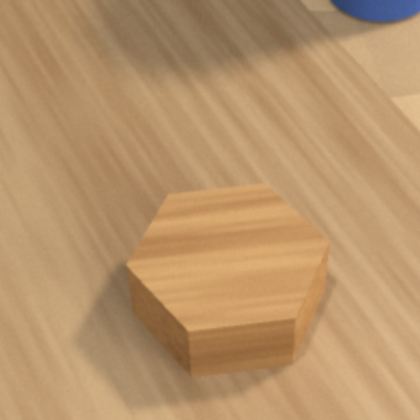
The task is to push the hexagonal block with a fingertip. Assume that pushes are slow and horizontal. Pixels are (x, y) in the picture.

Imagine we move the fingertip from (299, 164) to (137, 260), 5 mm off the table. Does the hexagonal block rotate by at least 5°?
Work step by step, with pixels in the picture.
In the picture, it goes mostly left.
The center of mass is at (229, 278). Projected to the push's height, it's at (229, 290).
The push's line passes above the center of mass.
Pushing left, above the center of mass, turns it counterclockwise.
Answer: Yes.
